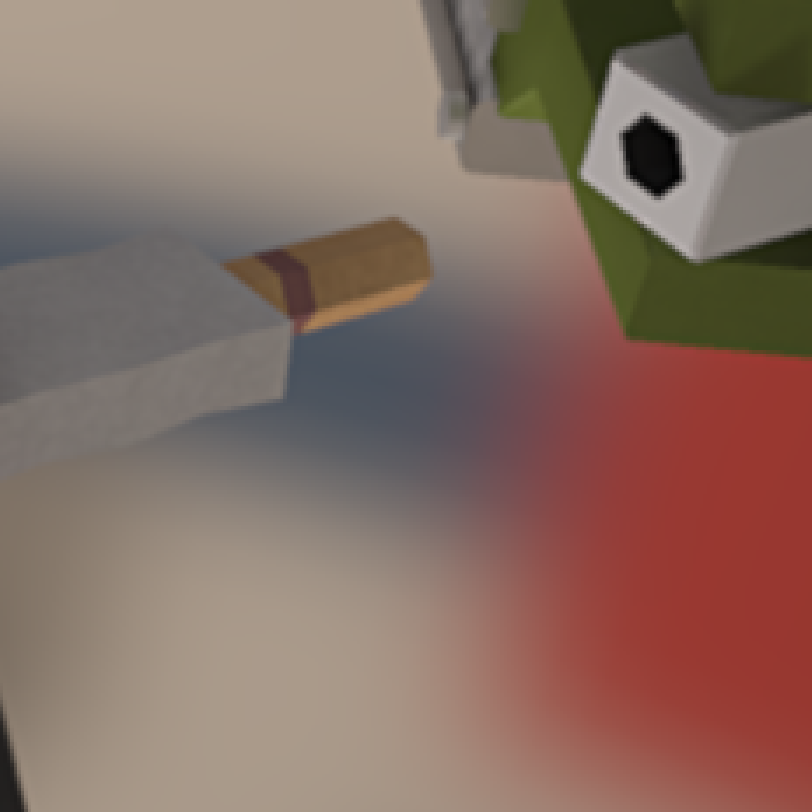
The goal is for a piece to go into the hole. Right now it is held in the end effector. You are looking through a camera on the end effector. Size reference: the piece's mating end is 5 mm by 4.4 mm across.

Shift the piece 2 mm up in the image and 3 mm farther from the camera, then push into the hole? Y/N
No. Twist the piece 6° clockwise, as seen from its rear end. Then make that move, and push it straight in.
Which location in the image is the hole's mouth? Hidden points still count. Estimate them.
[652, 156]
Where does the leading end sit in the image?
[406, 257]
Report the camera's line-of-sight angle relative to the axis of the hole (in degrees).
46°
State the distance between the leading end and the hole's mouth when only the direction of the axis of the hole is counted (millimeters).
23 mm
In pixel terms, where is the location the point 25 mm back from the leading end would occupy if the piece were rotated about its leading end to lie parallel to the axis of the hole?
[43, 359]
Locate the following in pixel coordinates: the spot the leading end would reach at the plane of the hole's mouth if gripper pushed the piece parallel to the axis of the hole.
[689, 177]
